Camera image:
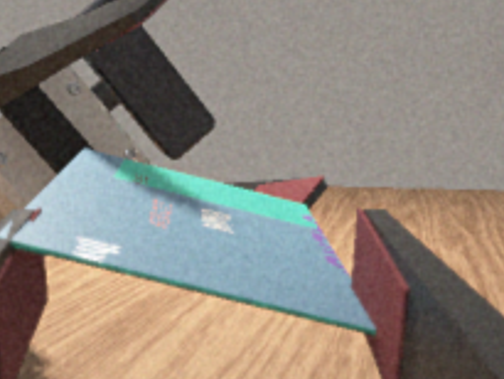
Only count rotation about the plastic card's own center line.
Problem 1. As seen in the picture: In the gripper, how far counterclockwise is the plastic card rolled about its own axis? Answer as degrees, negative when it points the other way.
-14
